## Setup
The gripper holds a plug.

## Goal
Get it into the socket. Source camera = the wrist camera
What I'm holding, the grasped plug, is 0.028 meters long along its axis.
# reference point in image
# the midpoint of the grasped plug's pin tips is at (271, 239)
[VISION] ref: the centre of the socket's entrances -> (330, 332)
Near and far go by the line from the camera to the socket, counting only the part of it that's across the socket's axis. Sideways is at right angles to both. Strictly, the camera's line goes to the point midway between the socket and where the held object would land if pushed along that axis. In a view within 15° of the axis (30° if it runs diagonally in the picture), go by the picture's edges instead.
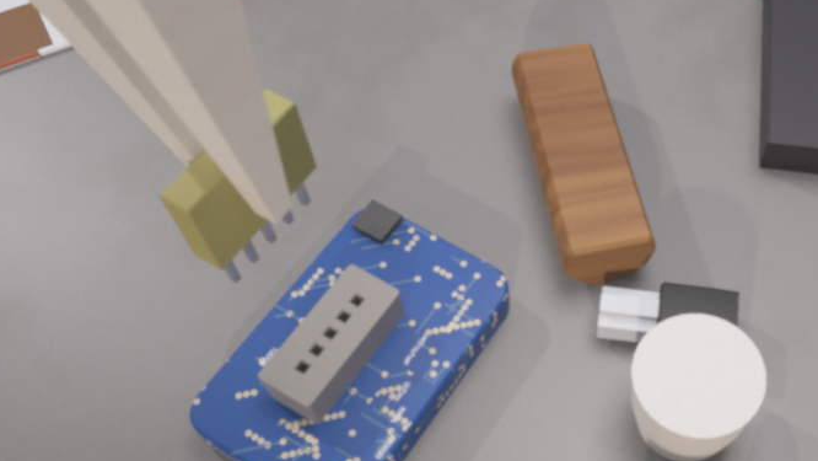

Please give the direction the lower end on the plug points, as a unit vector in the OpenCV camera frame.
[-0.07, 0.48, 0.87]

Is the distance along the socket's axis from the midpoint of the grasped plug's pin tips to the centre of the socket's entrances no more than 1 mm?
no

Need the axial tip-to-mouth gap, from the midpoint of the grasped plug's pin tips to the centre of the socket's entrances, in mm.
45

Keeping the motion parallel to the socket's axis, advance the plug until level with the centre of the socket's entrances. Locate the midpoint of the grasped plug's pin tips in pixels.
(320, 341)

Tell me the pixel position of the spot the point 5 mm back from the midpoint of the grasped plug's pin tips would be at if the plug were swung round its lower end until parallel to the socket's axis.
(264, 225)

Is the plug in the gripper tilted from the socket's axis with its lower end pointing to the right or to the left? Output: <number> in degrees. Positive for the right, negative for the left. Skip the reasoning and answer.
0

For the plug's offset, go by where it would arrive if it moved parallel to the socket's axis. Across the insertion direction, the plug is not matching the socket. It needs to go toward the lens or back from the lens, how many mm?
Back from the lens, 1 mm.

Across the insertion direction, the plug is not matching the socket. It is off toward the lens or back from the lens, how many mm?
Toward the lens, 1 mm.

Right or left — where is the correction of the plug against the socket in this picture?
Right

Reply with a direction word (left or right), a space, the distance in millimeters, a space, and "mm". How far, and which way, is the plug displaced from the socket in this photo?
left 3 mm
